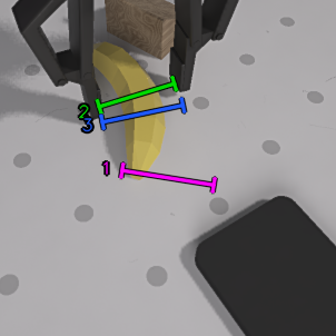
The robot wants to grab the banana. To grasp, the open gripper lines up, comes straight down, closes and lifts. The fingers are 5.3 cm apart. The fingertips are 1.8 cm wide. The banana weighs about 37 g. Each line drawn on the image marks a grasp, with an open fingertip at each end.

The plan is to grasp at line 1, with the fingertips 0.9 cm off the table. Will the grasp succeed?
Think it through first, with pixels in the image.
Open fingertips: (122, 170) and (213, 185)
Way in: clear.
The fingers overlap it by 0.4 cm from their tips.
They only catch its edge, so the first finger pushes it aside.
Answer: No
